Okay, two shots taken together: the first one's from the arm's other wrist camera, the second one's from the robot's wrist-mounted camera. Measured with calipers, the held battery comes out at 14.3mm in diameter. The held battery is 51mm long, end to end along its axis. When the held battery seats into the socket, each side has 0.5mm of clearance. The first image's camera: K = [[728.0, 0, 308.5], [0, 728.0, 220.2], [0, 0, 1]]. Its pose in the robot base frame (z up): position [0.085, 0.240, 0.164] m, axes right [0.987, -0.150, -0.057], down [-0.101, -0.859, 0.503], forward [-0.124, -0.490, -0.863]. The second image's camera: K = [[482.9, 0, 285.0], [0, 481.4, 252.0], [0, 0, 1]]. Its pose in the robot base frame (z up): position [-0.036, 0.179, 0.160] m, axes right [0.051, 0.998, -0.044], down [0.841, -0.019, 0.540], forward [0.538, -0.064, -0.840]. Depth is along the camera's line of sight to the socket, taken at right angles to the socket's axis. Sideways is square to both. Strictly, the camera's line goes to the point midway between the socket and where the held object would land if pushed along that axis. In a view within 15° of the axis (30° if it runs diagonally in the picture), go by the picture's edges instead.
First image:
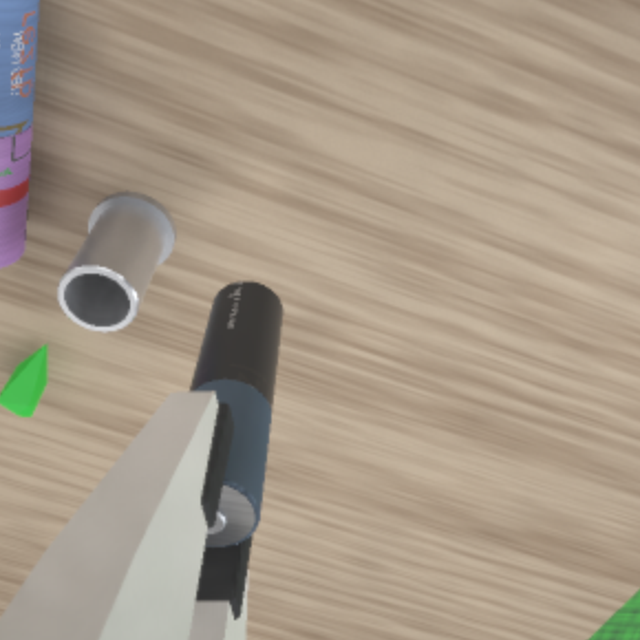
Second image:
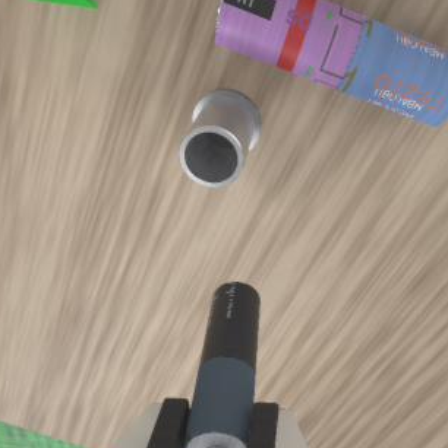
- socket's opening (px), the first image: (97,300)
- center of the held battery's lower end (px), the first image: (247,310)
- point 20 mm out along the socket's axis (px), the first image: (67,358)
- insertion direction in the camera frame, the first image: [0.06, -0.50, 0.86]
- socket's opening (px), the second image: (211,158)
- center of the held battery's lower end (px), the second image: (236,299)
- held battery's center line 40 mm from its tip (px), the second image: (221,412)
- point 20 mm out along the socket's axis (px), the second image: (197,188)
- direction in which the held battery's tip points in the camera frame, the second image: [0.00, -0.56, 0.83]
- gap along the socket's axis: 15.9 mm
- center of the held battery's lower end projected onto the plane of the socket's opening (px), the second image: (243,269)
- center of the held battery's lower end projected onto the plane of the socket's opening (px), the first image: (257,265)
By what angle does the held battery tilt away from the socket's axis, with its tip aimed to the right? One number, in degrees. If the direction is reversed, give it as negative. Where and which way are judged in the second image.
-3
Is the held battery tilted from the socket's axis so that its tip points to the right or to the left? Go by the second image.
left
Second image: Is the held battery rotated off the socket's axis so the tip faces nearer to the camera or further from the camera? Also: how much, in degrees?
nearer, 1°
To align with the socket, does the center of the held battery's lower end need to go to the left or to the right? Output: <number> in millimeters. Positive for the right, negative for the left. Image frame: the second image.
-18.7
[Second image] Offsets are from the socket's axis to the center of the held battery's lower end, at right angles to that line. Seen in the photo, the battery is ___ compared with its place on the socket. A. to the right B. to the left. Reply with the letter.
A
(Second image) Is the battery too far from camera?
Yes
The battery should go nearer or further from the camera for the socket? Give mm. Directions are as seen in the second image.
Nearer, 34.0 mm.
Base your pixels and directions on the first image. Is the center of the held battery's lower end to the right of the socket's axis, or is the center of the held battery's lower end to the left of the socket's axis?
right
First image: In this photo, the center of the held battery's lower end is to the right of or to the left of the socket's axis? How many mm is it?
right, 30.6 mm
